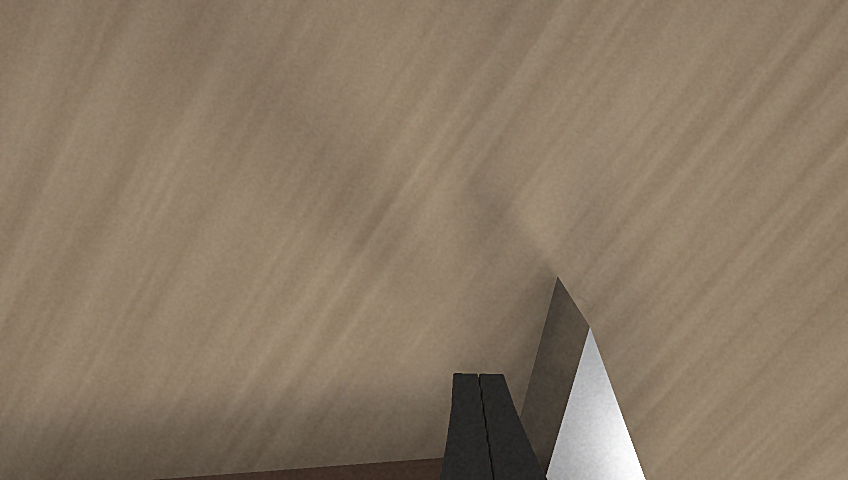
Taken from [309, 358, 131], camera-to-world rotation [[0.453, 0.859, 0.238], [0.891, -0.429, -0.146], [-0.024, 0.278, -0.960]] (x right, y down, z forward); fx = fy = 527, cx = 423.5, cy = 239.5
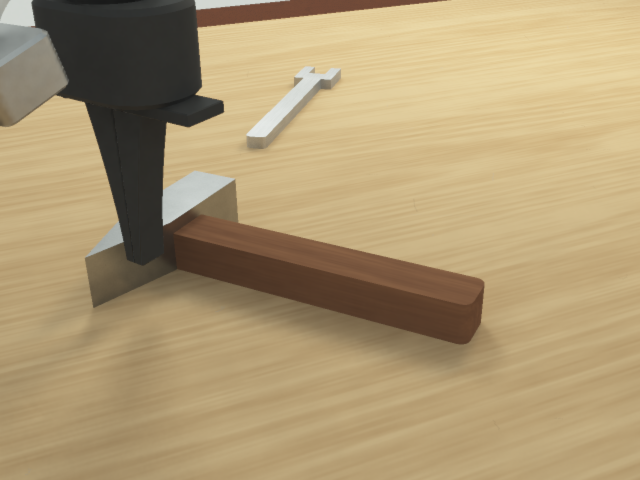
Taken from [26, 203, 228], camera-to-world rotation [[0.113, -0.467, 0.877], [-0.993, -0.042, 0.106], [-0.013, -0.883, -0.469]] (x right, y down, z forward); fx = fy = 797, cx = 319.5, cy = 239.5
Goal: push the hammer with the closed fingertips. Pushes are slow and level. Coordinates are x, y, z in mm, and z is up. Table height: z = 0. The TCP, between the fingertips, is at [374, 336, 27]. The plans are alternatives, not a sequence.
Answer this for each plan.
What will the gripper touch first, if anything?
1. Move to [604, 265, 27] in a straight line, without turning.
The hammer
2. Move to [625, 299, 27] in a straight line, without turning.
The hammer
